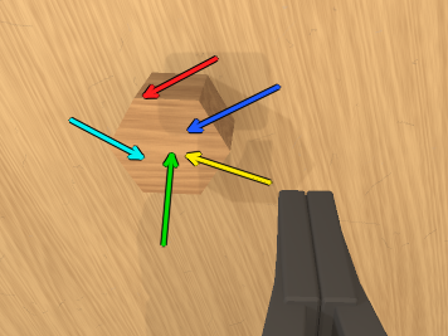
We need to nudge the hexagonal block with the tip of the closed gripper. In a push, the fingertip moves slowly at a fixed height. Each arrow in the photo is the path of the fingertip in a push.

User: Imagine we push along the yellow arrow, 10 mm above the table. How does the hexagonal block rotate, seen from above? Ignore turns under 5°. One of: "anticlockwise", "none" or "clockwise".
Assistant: clockwise
